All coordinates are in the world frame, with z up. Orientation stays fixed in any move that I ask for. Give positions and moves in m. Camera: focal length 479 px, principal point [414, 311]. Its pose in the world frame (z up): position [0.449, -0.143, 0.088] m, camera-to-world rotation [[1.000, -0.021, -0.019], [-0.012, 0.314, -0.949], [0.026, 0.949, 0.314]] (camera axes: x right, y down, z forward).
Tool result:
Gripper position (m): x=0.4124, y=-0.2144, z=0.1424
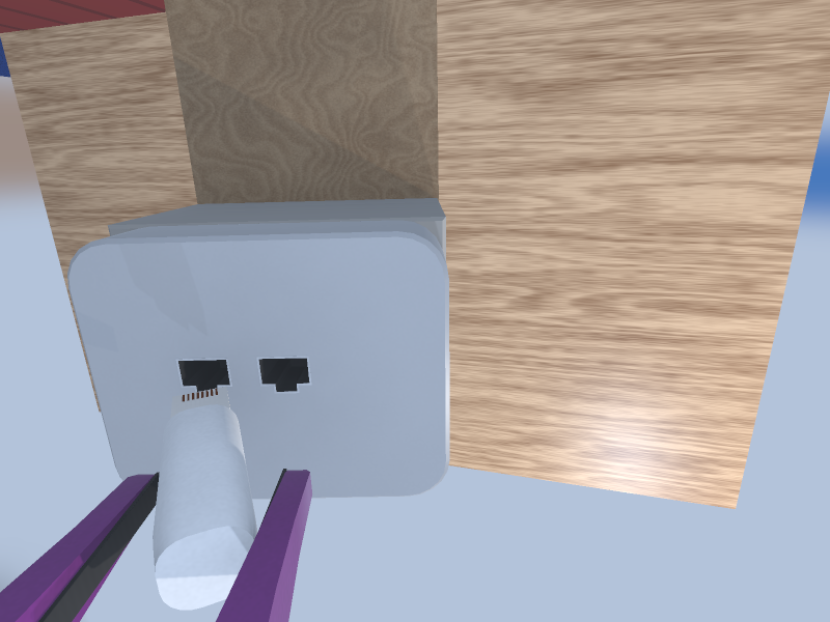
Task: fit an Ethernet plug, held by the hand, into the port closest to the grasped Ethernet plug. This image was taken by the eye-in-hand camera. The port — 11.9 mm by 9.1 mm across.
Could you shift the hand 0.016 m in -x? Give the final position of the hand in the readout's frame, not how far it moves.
x=0.3964, y=-0.2144, z=0.1424
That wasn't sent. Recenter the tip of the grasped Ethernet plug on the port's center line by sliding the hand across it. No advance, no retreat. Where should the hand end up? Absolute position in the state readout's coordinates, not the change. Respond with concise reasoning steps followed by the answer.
Now at x=0.4124, y=-0.2144, z=0.1424
Move by x=-0.0025, y=0.0000, z=-0.0039
x: 0.4124 - 0.0025 = 0.4099
y: -0.2144 + 0.0000 = -0.2144
z: 0.1424 - 0.0039 = 0.1385
=> x=0.4099, y=-0.2144, z=0.1385
